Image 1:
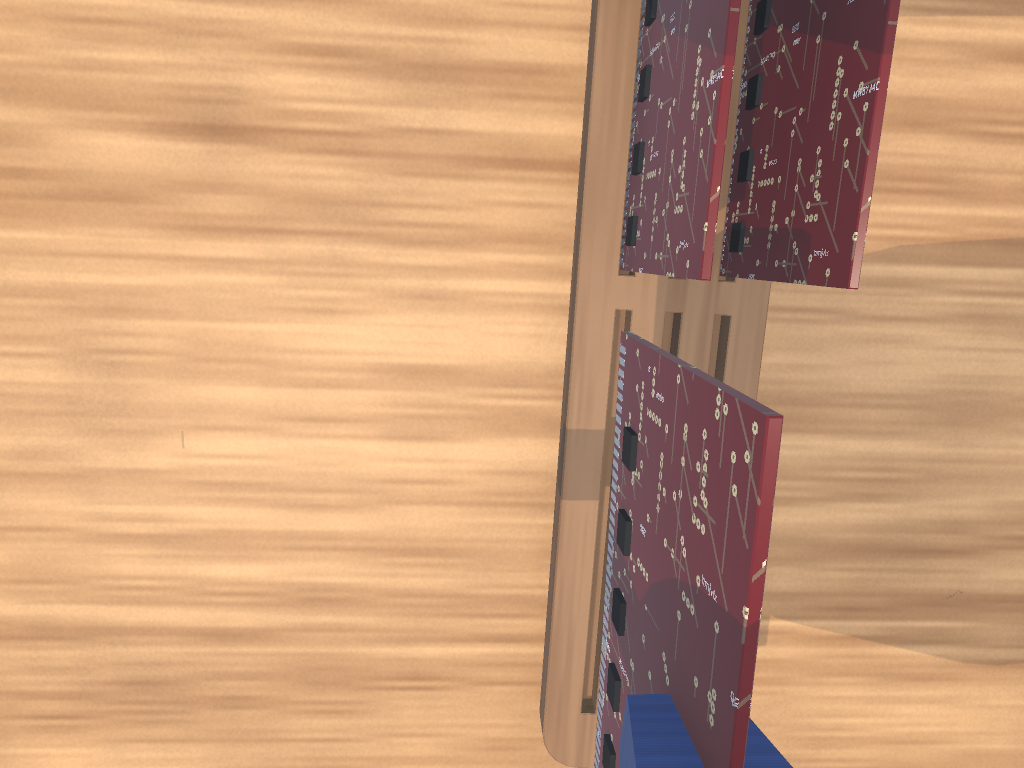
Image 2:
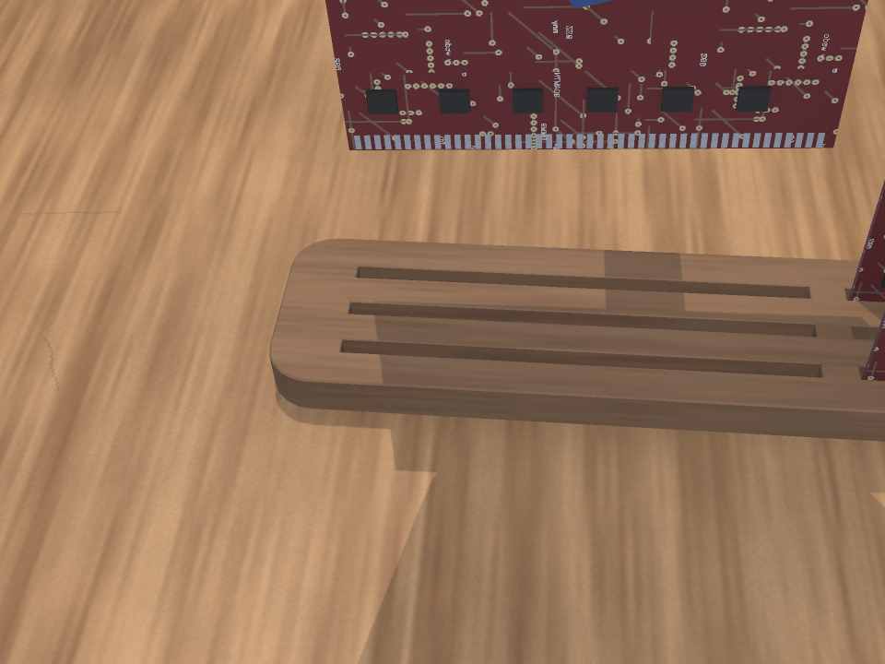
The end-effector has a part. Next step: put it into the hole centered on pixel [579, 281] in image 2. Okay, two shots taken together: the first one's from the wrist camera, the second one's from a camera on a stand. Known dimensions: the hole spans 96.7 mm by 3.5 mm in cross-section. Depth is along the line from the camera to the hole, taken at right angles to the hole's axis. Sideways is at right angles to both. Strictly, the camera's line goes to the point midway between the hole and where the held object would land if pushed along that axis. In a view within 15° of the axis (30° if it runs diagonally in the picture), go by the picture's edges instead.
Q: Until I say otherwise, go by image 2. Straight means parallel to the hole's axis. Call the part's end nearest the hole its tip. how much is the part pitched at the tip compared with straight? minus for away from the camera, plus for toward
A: -2°
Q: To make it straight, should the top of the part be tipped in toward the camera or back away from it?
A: It should be tipped 2 degrees back away from the camera.
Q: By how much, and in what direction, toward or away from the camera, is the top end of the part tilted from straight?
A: 2° toward the camera
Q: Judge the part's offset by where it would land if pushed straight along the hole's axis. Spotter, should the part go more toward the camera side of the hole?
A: Yes
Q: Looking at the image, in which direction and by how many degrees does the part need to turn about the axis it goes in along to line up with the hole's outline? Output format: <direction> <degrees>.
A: clockwise 2
